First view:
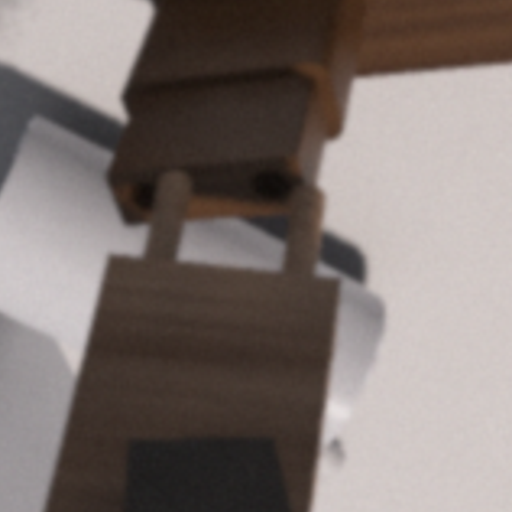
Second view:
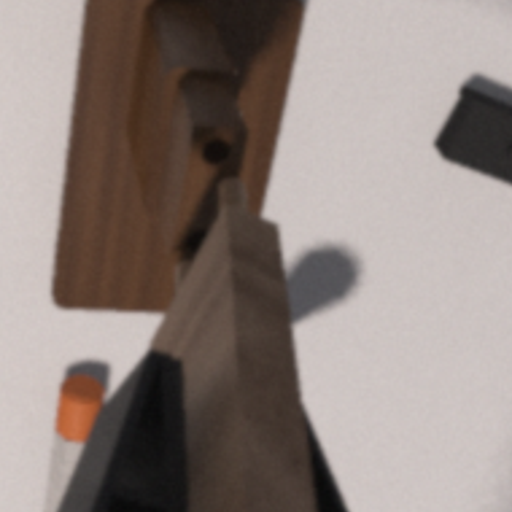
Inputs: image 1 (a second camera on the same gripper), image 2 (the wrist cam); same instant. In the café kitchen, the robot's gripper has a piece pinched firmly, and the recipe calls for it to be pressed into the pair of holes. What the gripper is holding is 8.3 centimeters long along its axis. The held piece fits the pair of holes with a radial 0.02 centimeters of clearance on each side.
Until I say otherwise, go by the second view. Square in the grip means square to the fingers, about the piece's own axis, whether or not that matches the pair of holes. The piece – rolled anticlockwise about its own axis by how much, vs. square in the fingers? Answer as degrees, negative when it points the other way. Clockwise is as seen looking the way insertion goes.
+3
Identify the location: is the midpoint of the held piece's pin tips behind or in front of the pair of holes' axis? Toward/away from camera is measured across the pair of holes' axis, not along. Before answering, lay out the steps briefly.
The second view: leading end at (209, 228), pair of holes at (207, 198)
The first view: leading end at (243, 185), pair of holes at (207, 192)
Let g be the gap along the axis, d the offset away from the second view's camera, and s the offset to the right in the second view
s ≈ -1.2 mm
In the second view it looks 4.7 mm out along the axis: 0.53 g + 0.85 d + 0.01 s = 4.7
In the first view it looks -2.1 mm out along the axis: 0.66 g - 0.6 d - 0.45 s = -2.1
Solving: g = 0.7 mm, d = 5.1 mm
So: Behind
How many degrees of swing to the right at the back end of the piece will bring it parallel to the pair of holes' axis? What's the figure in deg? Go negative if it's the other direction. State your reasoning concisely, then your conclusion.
Leading end at (209, 228)
50 mm back along its center line: (217, 435)
If it were straight, that would be at (273, 439)
The difference has a component of 51.2 px to the left
At about 7.94 px/mm, that's 51.2 / 7.94 = 6.4 mm
Its back end leans asin(6.4 / 50) = 7° that way, so its leading end points to the right
So: +7
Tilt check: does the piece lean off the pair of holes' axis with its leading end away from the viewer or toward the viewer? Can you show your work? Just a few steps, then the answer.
If it were straight, the piece would be seen about 34° from end-on
It's seen about 31° from end-on
Its back end leans 34 - 31 = 3° toward the viewer, so its leading end points away from the viewer
So: Away
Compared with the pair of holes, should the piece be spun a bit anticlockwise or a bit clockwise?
anticlockwise
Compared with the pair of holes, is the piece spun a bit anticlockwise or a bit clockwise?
clockwise
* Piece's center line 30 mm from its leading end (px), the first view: (206, 384)
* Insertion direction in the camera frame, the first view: [0.24, -0.73, 0.64]
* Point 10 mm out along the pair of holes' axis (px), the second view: (218, 232)
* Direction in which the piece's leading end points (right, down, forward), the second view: [0.04, -0.57, 0.82]
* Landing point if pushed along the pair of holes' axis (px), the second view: (208, 226)
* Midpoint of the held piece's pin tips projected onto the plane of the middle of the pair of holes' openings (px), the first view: (244, 182)
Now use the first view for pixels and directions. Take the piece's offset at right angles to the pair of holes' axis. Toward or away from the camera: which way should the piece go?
Away from the camera
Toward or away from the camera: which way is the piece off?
Toward the camera
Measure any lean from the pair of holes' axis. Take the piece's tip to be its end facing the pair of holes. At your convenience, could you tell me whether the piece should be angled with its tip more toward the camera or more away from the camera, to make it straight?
Away
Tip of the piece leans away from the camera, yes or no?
No
